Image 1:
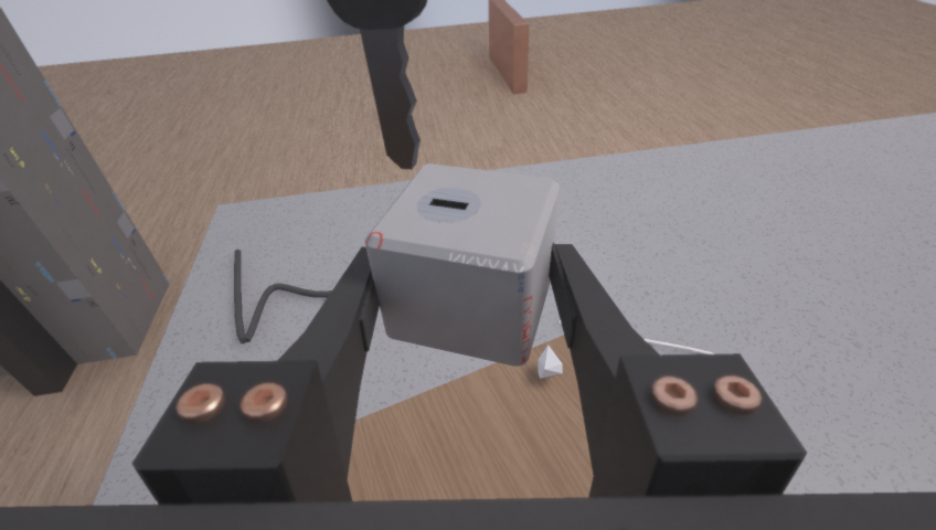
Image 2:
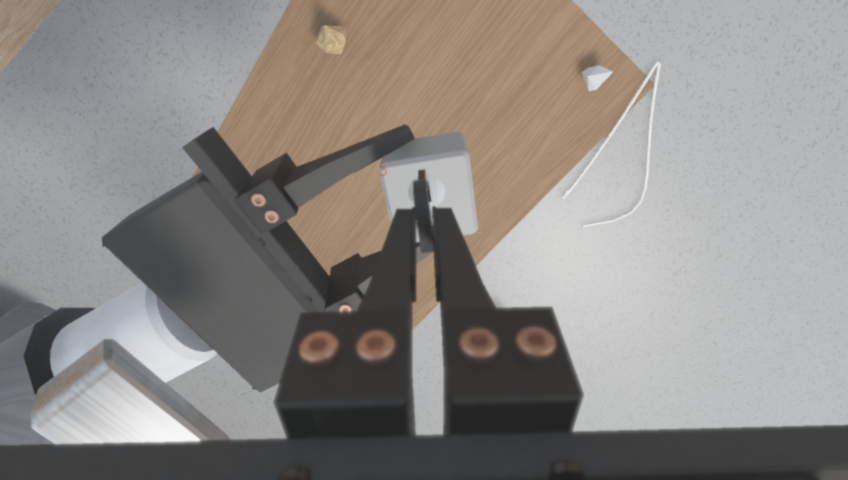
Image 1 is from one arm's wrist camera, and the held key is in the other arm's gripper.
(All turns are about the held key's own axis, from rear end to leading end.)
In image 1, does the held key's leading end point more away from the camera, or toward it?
away

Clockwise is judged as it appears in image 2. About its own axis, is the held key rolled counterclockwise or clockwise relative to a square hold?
counterclockwise
